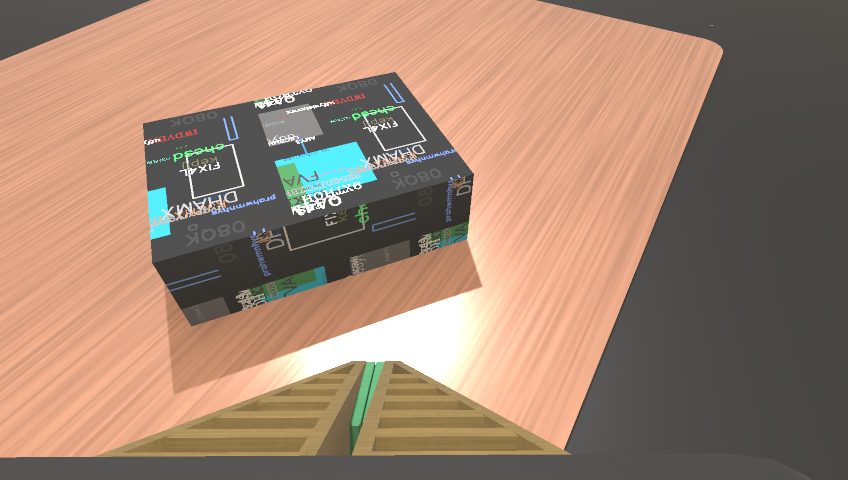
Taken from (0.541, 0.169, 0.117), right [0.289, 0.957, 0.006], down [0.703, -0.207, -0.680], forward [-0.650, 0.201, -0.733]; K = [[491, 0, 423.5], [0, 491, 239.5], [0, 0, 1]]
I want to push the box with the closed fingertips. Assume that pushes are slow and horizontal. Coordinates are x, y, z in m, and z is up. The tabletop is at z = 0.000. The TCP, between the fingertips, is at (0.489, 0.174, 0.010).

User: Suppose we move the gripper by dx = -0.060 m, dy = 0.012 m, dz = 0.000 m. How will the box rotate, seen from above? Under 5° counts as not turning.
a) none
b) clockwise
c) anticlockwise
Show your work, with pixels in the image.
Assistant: The push goes from (376, 389) to (369, 208).
In the image, it goes mostly up.
The center of mass is at (307, 182). Projected to the push's height, it's at (309, 191).
The push's line passes right of the center of mass.
Pushing up, right of the center of mass, turns it counterclockwise.
Answer: c
